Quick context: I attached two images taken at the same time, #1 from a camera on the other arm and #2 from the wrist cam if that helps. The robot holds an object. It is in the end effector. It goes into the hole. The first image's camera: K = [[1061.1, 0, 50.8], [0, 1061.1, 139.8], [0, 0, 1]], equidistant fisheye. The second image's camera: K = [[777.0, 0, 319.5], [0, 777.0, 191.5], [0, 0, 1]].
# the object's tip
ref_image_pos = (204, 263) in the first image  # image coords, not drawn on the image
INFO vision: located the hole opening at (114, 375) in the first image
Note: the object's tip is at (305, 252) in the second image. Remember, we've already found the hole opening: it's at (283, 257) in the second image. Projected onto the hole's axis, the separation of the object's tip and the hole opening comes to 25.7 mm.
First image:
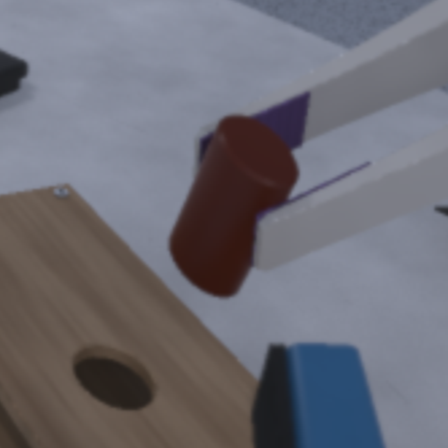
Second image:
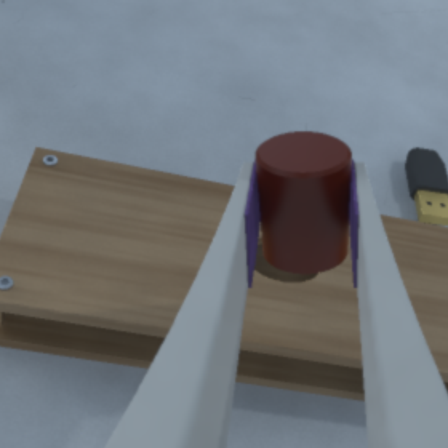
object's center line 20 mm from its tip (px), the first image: (235, 198)
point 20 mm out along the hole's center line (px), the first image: (127, 303)
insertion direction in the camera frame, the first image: [-0.11, 0.88, 0.46]
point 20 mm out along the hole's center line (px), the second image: (300, 212)
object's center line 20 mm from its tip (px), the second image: (304, 197)
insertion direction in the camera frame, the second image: [-0.26, 0.67, 0.69]
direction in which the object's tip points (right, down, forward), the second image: [0.00, 0.70, 0.72]
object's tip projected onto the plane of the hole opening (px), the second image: (281, 310)
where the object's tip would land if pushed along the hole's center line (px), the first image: (183, 355)
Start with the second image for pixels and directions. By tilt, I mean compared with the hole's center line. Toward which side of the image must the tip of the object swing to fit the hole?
Left
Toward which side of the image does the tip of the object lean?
Right
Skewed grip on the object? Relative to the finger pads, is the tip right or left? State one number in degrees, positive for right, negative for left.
0
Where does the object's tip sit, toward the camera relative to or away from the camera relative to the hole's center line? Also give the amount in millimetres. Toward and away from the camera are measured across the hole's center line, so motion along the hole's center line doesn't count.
18.0 mm toward
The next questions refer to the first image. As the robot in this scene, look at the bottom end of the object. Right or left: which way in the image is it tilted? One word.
left
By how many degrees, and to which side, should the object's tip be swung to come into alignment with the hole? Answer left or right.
10 degrees, right
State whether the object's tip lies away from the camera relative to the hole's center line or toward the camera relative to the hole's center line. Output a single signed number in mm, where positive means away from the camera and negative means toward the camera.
+12.0
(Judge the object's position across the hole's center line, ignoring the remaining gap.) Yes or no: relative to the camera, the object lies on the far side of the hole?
Yes
